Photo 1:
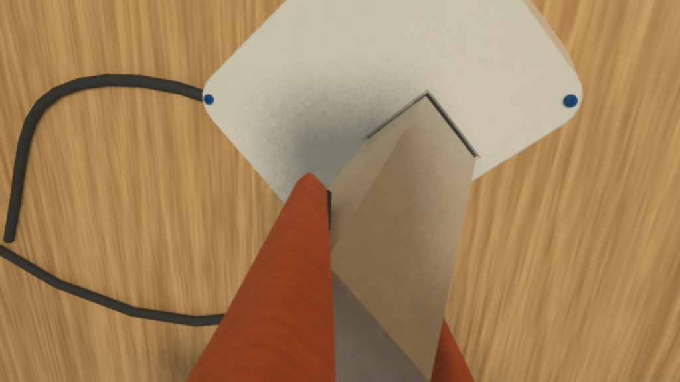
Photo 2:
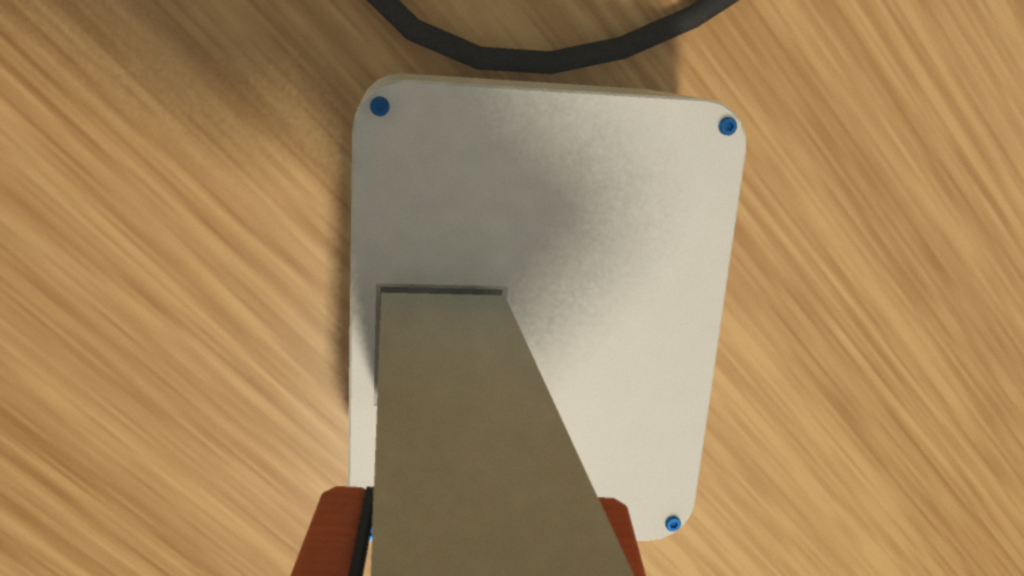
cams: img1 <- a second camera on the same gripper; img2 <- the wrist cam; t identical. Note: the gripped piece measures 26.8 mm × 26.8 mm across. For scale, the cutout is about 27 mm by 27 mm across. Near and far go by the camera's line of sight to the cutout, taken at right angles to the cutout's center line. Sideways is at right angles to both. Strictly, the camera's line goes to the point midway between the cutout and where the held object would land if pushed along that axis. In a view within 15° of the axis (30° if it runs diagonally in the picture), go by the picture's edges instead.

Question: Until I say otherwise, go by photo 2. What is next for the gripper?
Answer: It's lined up and straight, so guide it straight in.
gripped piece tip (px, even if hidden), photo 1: (418, 150)
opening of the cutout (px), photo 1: (420, 147)
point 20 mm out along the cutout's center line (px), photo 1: (409, 169)
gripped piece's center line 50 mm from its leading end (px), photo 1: (386, 217)
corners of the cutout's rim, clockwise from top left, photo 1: (365, 139), (427, 93), (477, 156), (413, 197)
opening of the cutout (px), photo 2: (440, 346)
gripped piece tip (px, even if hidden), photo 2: (441, 351)
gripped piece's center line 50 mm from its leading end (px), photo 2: (459, 459)
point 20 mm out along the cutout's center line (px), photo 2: (446, 381)
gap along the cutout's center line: 2.5 mm
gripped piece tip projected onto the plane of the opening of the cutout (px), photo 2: (440, 347)
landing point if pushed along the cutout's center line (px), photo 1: (420, 147)
